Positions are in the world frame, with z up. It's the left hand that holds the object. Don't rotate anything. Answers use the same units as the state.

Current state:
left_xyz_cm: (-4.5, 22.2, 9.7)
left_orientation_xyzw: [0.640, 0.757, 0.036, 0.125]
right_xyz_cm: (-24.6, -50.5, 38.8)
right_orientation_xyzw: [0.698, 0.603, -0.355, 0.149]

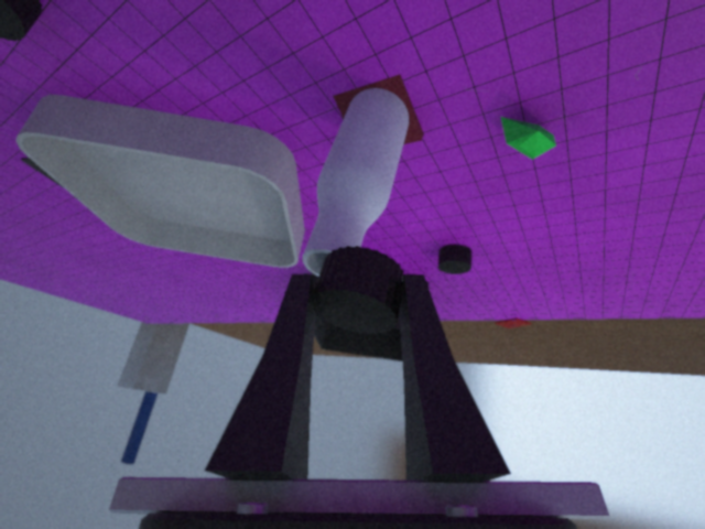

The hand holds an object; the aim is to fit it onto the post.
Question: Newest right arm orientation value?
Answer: [0.698, 0.603, -0.355, 0.149]

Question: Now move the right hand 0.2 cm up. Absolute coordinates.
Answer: (-24.6, -50.5, 39.0)
